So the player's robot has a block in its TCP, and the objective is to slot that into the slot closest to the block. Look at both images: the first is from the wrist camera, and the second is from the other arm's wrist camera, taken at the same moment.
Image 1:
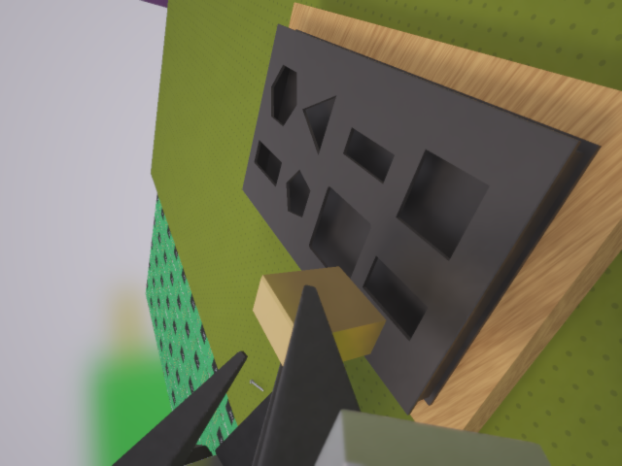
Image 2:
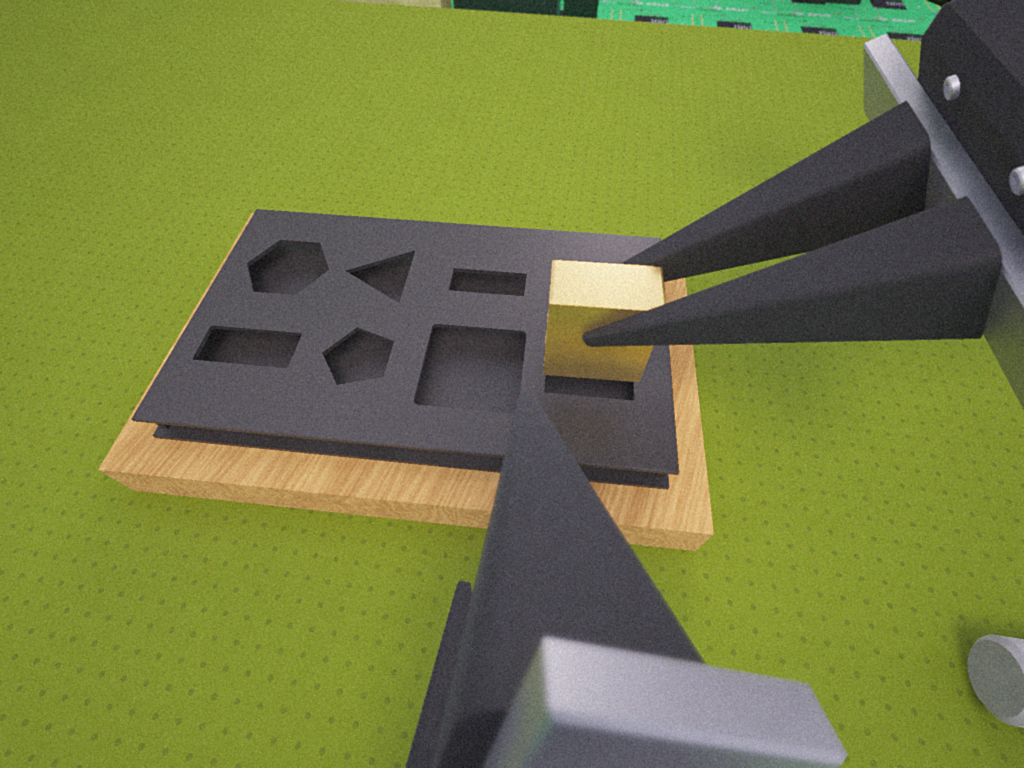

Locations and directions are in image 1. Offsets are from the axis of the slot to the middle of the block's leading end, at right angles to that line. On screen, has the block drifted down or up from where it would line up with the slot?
Down

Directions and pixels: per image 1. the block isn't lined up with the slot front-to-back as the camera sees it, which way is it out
back, away from the camera

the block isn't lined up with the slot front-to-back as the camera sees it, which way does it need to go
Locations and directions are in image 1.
forward, toward the camera

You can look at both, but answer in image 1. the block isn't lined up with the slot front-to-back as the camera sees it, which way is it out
back, away from the camera
